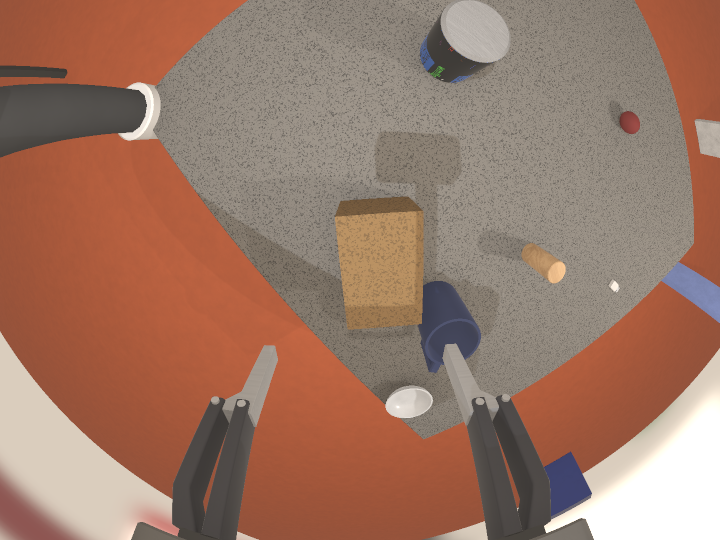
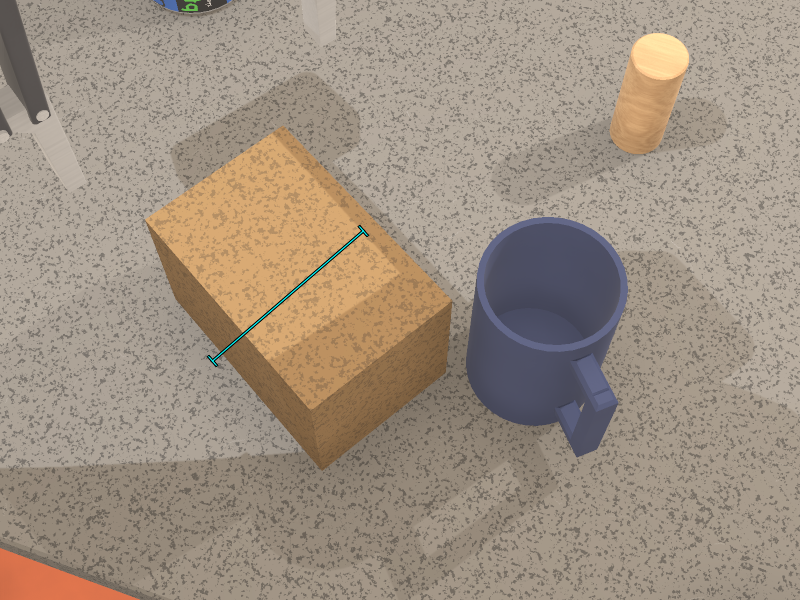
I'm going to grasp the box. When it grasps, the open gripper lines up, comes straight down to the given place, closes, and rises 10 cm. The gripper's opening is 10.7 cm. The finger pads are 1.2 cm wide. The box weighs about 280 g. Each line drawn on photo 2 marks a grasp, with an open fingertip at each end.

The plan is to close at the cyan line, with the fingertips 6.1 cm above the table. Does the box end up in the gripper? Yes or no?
Yes
